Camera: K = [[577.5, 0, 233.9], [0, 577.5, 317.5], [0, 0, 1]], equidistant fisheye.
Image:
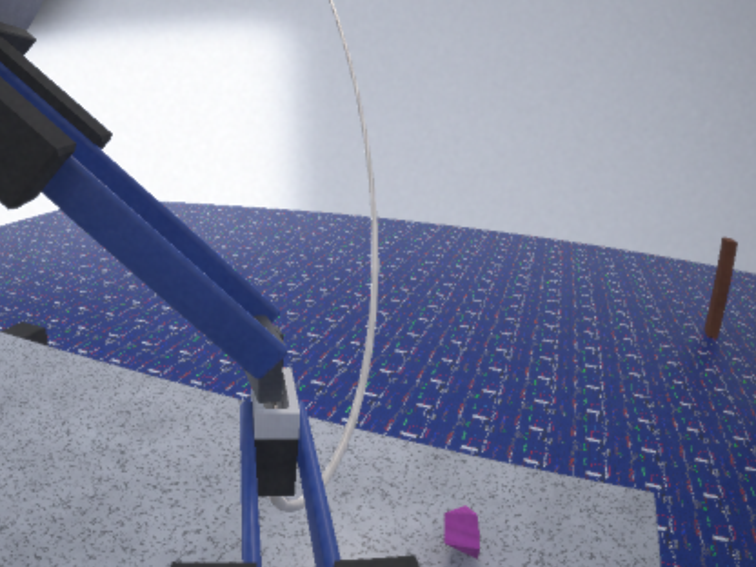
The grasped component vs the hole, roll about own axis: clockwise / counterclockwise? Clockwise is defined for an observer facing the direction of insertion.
Counterclockwise

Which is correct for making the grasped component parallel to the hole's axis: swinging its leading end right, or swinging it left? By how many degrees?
0.3 degrees left

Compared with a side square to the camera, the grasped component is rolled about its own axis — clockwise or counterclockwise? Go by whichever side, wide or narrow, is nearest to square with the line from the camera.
Counterclockwise

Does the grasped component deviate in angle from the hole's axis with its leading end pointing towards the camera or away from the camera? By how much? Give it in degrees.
0.8 degrees towards

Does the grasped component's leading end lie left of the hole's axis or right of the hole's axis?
Left

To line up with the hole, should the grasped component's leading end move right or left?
Right

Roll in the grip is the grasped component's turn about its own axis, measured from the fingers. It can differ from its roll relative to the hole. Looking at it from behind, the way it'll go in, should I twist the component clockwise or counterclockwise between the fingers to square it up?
clockwise

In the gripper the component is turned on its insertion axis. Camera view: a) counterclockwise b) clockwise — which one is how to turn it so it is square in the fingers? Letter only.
b
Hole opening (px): (274, 389)
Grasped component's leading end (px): (261, 385)
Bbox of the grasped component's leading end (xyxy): [243, 368, 282, 404]
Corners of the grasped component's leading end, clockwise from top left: (243, 370), (264, 368), (282, 402), (258, 404)
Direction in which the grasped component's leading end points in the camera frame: [0.00, 0.94, 0.35]

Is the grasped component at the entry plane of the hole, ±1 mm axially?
Yes
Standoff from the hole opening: 0.3 mm
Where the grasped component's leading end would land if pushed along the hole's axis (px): (261, 386)
